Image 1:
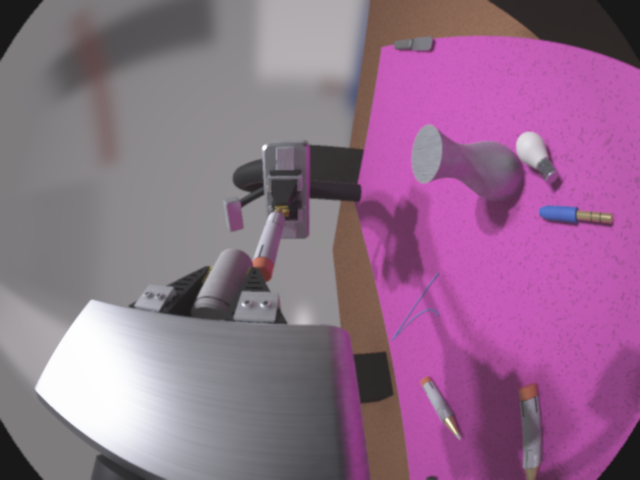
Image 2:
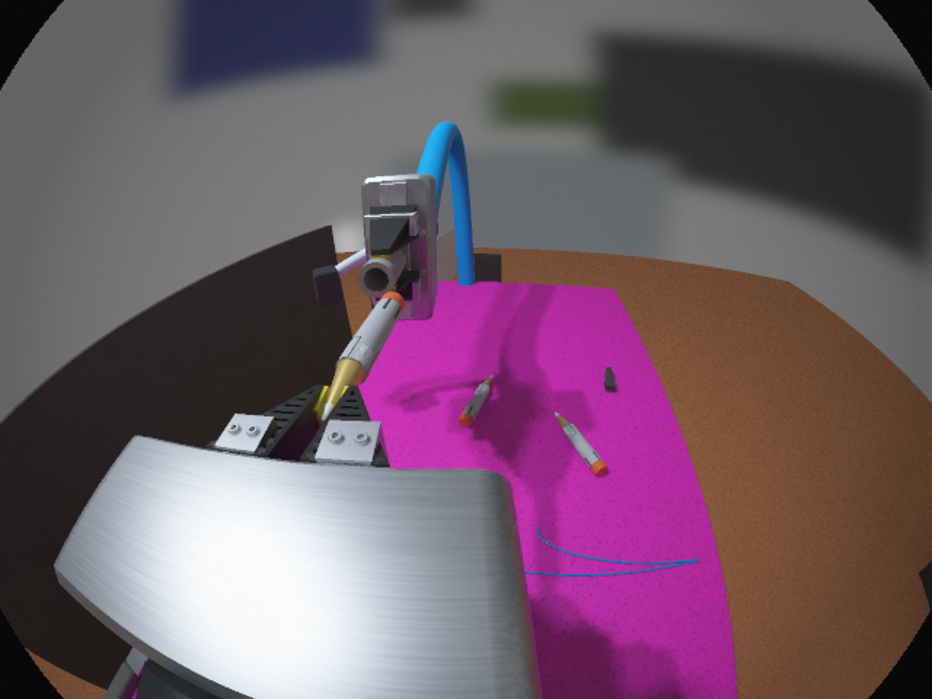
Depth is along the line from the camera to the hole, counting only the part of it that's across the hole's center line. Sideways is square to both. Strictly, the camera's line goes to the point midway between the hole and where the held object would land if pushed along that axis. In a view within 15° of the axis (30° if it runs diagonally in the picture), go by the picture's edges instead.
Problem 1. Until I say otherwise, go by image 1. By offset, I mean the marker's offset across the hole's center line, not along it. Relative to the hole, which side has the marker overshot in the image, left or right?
Right

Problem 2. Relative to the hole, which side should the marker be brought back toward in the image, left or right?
Left

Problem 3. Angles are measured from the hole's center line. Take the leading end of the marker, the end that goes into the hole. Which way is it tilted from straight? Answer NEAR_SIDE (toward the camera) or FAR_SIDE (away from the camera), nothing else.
FAR_SIDE

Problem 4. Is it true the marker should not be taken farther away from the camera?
Yes

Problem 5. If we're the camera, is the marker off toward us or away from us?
away from us

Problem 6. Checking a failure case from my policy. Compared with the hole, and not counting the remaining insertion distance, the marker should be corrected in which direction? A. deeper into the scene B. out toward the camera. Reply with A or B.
B
